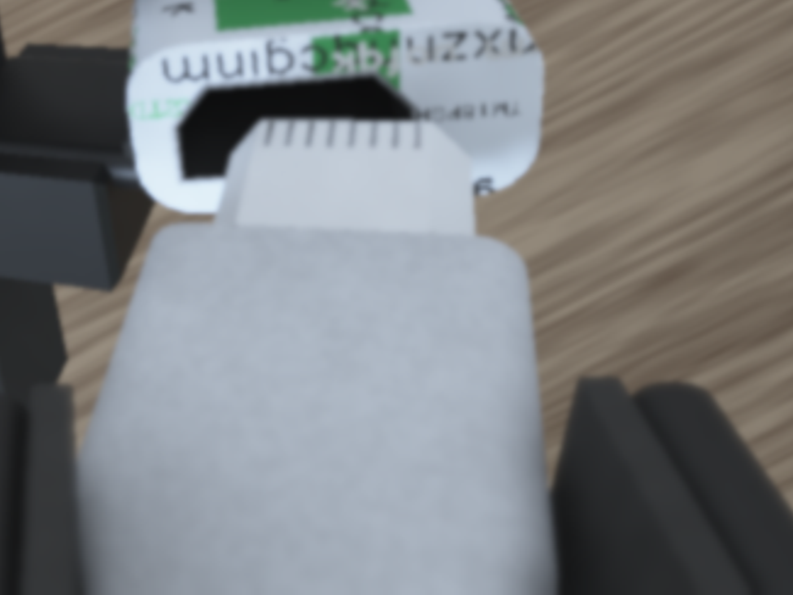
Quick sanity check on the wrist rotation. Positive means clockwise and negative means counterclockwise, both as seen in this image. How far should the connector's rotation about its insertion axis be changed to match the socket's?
2.7°

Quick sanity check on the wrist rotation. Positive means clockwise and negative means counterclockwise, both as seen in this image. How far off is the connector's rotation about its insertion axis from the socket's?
-2.7°

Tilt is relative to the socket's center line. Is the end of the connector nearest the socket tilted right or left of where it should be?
right

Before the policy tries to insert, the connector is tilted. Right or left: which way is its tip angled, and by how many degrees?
Right, 12.3 degrees

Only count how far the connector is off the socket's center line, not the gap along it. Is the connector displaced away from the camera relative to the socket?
Yes

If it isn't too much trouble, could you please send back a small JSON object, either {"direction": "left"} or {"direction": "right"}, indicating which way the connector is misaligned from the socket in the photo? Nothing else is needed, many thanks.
{"direction": "right"}
